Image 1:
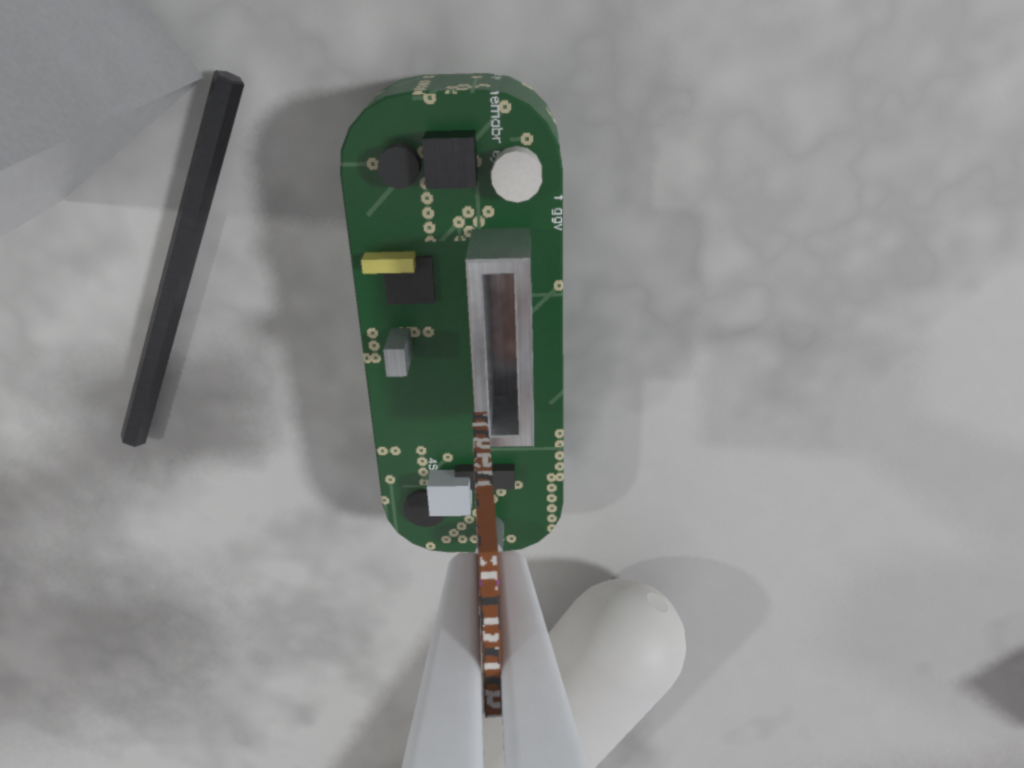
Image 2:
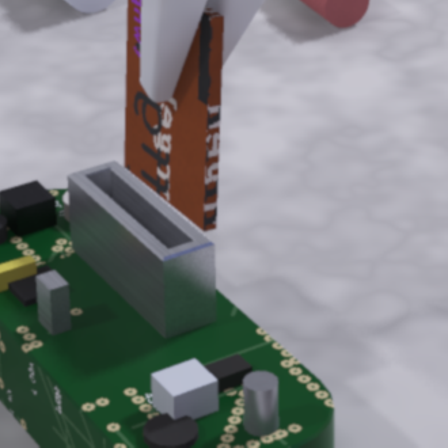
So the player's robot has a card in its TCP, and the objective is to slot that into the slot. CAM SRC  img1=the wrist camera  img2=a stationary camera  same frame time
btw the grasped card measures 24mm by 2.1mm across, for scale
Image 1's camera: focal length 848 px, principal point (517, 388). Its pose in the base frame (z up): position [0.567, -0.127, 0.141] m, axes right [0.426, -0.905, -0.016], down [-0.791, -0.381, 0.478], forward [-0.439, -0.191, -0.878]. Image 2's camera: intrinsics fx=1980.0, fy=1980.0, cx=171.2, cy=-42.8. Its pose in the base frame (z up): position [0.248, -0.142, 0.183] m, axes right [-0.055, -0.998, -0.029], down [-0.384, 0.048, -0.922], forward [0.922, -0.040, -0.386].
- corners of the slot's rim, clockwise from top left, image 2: (86, 175), (110, 167), (194, 239), (168, 248)
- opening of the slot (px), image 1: (501, 359)
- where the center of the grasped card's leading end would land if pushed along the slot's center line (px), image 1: (485, 448)
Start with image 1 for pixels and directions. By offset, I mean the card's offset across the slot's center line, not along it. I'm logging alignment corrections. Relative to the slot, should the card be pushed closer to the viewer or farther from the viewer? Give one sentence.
It should be pushed closer to the viewer.
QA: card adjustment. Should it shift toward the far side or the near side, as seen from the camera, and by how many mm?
Near side, 15.5 mm
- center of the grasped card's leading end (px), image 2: (168, 198)
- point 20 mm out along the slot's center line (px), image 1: (496, 431)
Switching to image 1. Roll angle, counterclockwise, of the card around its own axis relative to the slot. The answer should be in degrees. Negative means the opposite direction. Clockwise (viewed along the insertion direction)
-1
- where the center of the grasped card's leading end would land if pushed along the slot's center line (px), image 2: (170, 256)
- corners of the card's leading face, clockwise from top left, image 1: (472, 411), (487, 410), (491, 551), (477, 551)
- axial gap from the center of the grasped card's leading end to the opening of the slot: 0.0097 m
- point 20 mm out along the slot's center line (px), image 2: (133, 89)
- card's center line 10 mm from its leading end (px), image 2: (170, 134)
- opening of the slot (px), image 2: (138, 206)
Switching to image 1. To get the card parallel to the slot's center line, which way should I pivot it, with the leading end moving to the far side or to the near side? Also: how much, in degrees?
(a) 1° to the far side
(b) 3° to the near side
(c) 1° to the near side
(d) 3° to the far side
b
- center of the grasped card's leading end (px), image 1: (482, 484)
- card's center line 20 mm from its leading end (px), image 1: (487, 572)
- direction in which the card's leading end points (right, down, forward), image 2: [-0.03, 0.95, 0.32]
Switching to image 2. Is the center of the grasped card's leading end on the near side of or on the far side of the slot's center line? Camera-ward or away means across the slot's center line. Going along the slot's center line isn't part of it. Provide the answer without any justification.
near side
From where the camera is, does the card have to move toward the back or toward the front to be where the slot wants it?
back
